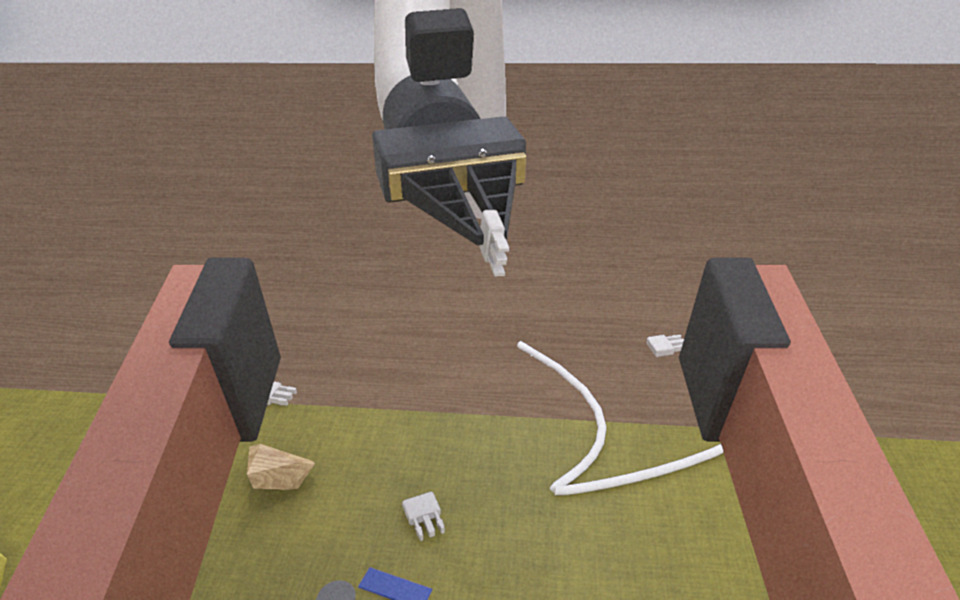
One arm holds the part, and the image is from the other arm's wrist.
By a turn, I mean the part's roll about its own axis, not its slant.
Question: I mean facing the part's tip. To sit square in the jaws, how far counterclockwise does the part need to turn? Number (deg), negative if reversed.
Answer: 6
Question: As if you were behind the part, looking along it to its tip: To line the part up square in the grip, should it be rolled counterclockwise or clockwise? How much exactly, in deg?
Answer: Clockwise, 6 deg
